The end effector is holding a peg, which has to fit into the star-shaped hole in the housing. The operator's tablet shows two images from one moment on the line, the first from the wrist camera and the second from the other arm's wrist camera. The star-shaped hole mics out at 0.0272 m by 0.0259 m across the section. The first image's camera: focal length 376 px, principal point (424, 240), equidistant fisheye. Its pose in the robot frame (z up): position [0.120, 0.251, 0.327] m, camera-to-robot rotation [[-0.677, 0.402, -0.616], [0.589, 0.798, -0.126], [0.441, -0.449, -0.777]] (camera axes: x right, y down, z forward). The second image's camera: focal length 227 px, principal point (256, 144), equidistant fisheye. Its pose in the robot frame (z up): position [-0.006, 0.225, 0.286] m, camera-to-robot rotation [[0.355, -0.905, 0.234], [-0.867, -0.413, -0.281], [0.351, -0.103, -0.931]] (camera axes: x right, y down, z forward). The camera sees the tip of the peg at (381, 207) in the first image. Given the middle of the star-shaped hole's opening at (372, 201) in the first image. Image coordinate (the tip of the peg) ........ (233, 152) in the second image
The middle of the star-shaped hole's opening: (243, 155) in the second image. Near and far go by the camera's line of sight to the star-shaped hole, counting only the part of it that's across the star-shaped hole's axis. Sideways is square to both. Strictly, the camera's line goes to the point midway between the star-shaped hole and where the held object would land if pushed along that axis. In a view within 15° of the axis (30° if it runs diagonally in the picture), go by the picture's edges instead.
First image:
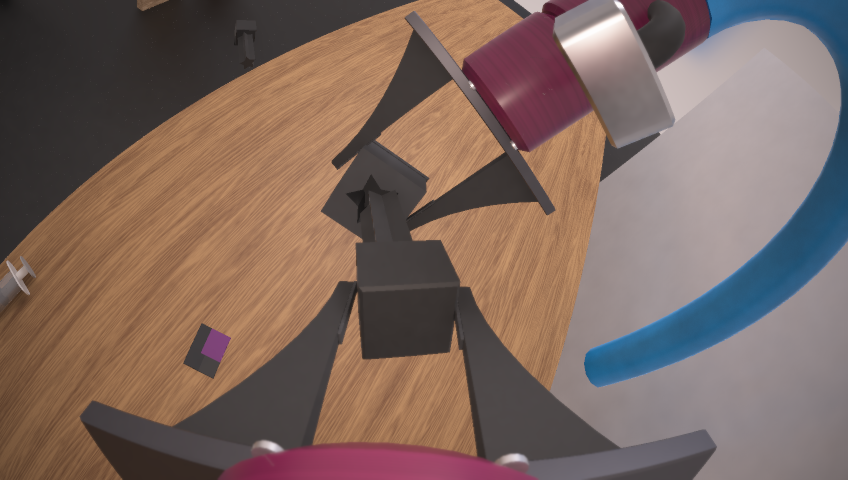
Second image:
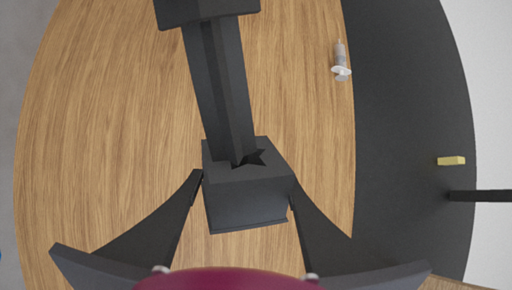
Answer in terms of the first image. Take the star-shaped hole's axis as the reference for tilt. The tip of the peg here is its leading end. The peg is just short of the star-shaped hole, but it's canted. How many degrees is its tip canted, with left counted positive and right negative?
+12°

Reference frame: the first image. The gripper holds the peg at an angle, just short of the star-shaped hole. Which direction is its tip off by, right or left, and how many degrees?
Left, 12 degrees
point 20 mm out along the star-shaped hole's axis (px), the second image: (246, 117)
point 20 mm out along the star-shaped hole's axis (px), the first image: (367, 213)
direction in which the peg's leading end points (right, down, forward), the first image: [-0.19, -0.48, 0.86]

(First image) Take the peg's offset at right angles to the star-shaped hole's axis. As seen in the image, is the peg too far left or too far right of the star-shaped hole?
Too far right
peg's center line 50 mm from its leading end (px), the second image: (213, 47)
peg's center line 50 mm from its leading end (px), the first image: (393, 259)
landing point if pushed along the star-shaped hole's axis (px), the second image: (233, 157)

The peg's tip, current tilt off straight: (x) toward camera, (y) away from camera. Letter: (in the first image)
x
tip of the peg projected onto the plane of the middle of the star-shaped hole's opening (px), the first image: (381, 205)

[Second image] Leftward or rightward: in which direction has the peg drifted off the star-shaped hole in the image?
Leftward

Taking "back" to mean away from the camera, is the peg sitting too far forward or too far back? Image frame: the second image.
too far forward

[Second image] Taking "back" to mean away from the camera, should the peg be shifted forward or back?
back

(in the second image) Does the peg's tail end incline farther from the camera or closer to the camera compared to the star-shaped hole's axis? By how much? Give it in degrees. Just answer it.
closer, 4 degrees

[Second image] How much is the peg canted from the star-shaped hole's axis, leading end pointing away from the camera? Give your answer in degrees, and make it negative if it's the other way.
4
